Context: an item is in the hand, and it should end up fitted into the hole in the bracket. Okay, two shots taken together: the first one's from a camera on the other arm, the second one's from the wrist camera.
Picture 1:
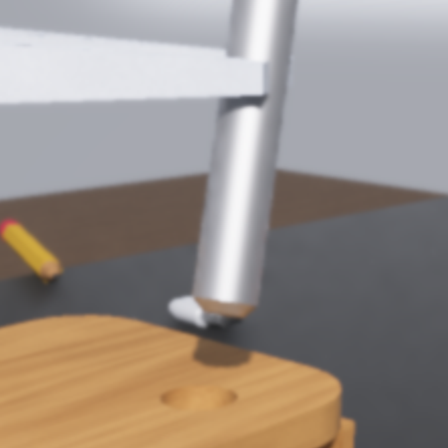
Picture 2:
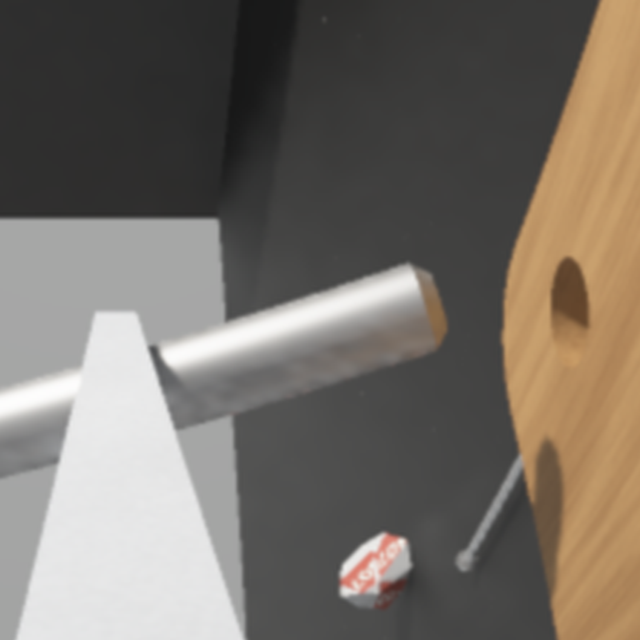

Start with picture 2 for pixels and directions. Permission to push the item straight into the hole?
No. Swing the item's rear end 16 degrees toward the top of the picture and 12 degrees to the near side, pivoting on its tip. Move the item 2 mm toward the bottom of the picture and 4 mm to the near side. Then slide it straight in.
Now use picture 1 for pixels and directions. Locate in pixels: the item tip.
(223, 314)
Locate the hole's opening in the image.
(199, 397)
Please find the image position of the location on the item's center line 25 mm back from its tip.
(243, 164)
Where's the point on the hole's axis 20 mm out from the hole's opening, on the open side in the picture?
(196, 282)
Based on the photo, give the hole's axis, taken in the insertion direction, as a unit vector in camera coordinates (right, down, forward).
[-0.02, 0.95, 0.32]
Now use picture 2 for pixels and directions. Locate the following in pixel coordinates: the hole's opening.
(568, 311)
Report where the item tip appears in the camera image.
(438, 301)
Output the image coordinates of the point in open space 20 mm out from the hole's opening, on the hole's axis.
(404, 319)
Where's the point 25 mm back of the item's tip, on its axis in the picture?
(235, 366)
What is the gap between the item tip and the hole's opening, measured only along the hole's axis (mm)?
15 mm
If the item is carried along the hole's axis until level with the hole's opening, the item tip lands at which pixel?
(556, 296)
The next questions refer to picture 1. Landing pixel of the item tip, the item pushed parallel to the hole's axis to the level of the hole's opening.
(224, 399)
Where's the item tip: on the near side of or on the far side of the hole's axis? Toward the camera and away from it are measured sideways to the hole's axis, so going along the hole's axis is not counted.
Near side
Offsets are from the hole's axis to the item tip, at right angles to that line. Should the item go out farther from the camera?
Yes
